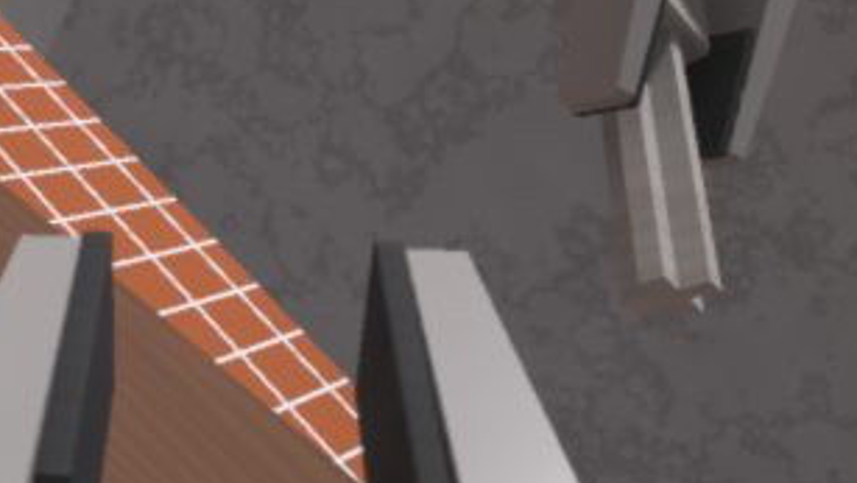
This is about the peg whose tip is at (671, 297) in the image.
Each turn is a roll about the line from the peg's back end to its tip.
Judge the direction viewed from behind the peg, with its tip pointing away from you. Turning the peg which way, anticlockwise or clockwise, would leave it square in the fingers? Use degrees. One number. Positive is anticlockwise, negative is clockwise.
-14

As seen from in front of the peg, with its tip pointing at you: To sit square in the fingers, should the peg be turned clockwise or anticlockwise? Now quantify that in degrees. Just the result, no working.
anticlockwise, 14°
